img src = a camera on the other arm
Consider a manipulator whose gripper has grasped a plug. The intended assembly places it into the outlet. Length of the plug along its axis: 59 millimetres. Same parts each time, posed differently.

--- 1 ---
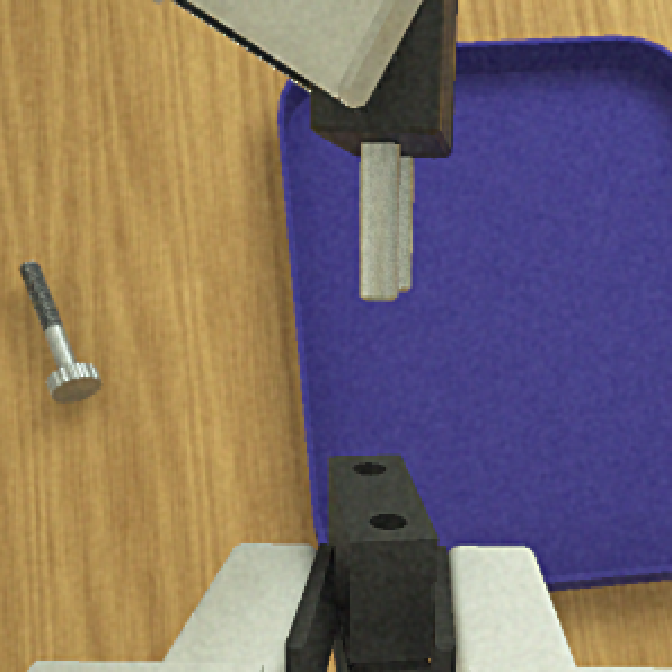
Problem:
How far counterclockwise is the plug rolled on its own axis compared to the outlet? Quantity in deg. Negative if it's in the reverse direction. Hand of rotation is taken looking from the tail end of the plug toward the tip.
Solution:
-15
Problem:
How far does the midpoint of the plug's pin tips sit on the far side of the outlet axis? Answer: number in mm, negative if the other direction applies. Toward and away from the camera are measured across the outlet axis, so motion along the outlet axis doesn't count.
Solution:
-4.5
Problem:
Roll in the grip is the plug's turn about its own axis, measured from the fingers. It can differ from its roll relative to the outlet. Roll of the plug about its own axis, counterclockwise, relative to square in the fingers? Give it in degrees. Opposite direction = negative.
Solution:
0
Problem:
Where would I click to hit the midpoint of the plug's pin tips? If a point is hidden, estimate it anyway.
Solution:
(387, 295)
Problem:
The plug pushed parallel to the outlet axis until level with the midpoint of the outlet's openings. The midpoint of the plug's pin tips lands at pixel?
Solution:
(381, 506)
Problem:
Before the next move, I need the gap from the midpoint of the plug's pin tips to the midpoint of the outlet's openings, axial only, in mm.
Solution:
28.5 mm

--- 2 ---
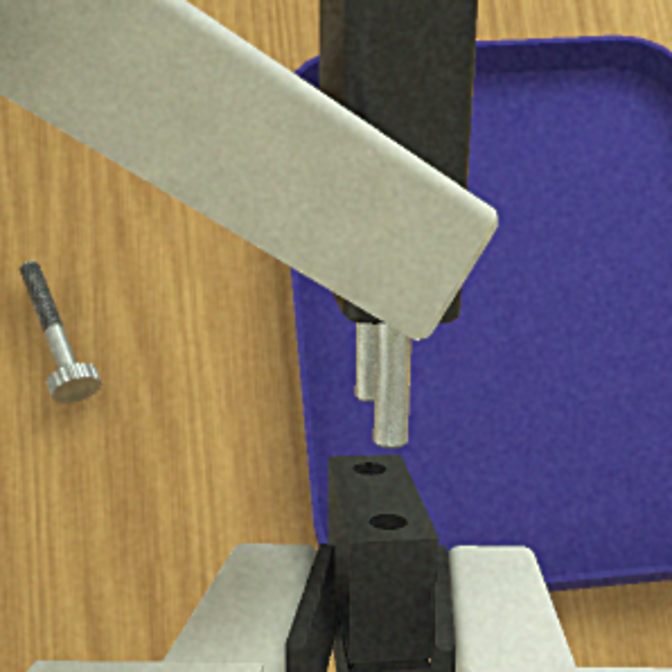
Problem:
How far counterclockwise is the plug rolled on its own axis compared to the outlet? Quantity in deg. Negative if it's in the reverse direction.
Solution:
0
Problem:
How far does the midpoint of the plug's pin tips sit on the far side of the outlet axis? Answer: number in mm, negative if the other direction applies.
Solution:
0.0
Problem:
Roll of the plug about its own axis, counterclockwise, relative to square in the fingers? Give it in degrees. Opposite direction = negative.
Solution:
0
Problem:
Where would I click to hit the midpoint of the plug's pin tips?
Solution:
(380, 419)
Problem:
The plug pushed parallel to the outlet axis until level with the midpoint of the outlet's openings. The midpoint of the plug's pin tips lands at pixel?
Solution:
(378, 493)
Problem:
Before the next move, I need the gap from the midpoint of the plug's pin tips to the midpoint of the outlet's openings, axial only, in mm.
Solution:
10.9 mm

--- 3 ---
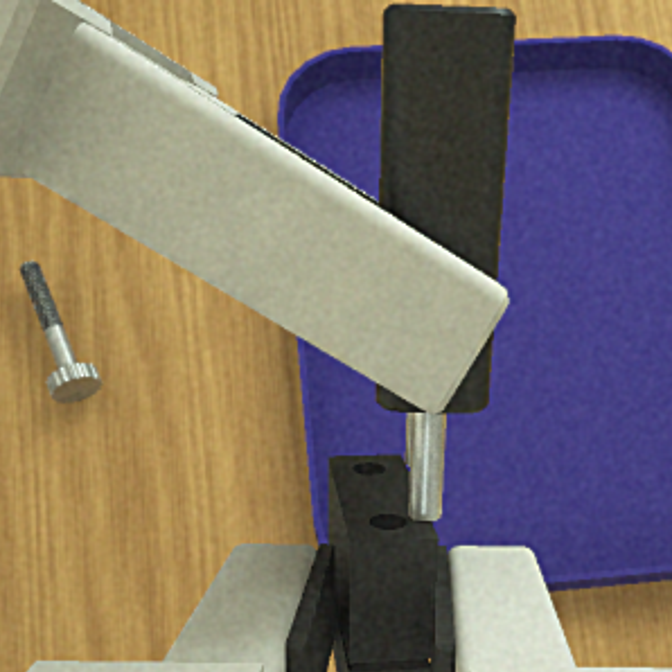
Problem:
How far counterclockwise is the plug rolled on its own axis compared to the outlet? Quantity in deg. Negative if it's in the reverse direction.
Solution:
-8
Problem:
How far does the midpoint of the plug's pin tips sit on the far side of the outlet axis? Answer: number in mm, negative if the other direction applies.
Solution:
1.5
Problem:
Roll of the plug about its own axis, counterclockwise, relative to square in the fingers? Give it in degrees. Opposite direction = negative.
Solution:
0
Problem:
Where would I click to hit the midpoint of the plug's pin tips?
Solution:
(421, 490)
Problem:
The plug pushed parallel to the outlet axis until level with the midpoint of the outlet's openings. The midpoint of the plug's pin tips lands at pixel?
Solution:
(421, 491)
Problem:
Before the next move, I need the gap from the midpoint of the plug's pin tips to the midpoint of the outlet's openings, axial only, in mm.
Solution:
0.2 mm
